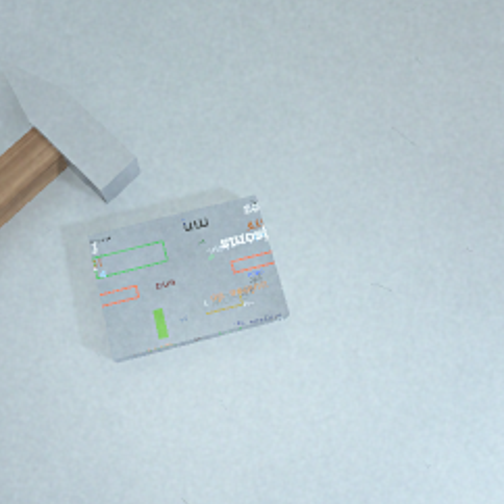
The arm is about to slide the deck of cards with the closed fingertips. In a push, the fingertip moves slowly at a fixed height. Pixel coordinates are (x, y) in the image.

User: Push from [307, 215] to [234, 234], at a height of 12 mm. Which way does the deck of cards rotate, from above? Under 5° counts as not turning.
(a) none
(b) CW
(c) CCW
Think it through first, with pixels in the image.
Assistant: In the image, it goes mostly left.
The center of mass is at [187, 277].
The push's line passes above the center of mass.
Pushing left, above the center of mass, turns it counterclockwise.
Answer: c
